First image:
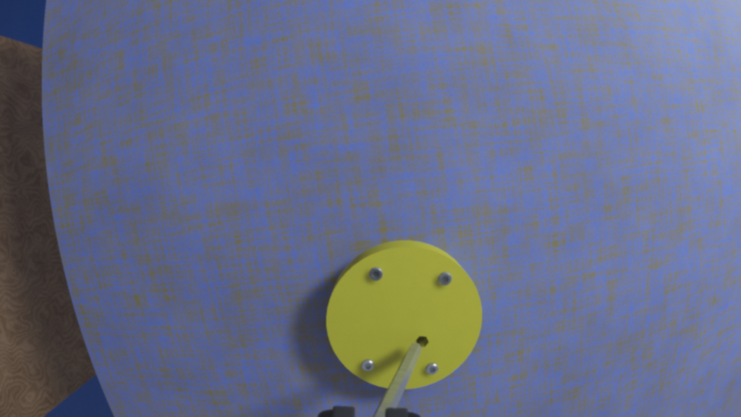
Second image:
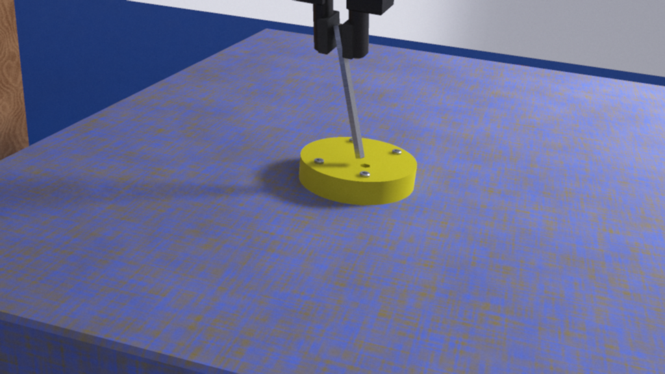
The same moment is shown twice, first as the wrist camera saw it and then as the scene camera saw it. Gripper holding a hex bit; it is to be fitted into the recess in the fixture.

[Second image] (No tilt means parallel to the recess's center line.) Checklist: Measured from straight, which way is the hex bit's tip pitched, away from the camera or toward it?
The tip is pitched 7° toward the camera.

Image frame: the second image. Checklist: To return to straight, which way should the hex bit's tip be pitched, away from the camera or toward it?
The tip should be pitched 7° away from the camera.

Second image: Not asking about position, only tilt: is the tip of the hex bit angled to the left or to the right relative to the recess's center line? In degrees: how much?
15° right

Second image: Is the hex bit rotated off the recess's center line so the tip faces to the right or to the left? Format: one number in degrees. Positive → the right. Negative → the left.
15

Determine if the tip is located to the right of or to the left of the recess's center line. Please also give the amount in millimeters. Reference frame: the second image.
3 mm left
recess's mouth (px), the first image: (422, 341)
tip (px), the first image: (415, 347)
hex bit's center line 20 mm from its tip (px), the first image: (404, 370)
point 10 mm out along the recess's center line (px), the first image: (424, 352)
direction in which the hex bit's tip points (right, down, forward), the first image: [0.30, -0.08, 0.95]
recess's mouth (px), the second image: (365, 165)
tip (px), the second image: (360, 157)
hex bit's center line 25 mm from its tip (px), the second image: (352, 112)
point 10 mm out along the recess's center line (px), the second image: (367, 148)
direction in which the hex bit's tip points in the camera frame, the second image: [0.17, 0.94, 0.28]
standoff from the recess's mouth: 4 mm
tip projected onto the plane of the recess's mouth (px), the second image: (359, 164)
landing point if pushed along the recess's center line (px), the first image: (414, 343)

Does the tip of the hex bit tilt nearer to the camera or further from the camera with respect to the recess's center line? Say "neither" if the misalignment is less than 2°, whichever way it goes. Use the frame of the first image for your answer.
further

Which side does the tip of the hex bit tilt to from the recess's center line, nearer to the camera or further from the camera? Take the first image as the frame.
further
